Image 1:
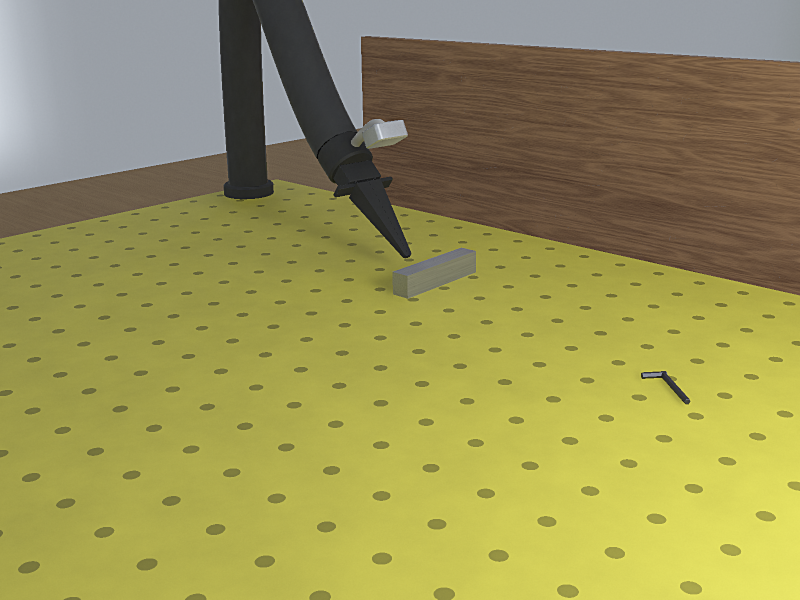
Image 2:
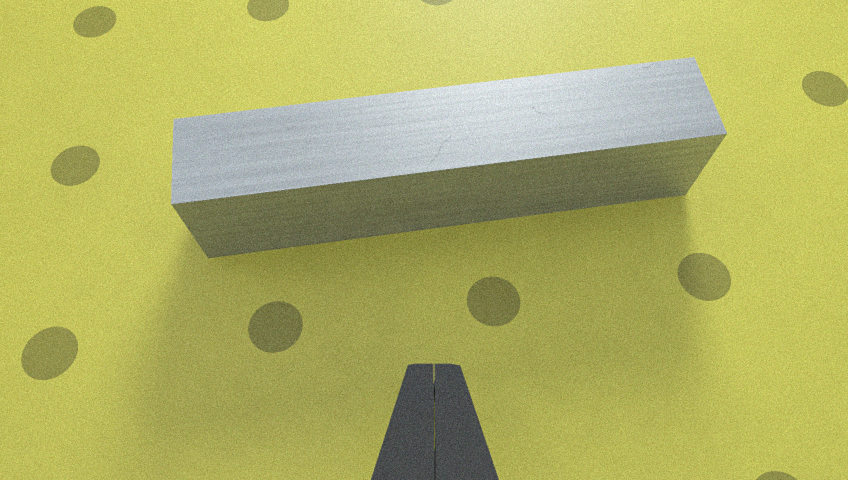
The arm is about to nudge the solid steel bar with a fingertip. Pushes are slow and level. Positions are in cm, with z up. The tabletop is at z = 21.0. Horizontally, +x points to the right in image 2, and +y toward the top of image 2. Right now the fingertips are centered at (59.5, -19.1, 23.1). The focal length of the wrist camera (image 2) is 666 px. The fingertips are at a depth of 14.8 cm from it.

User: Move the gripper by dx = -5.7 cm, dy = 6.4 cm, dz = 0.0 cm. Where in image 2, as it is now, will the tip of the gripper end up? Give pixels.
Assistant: (218, 137)

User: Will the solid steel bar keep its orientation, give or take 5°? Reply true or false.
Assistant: false
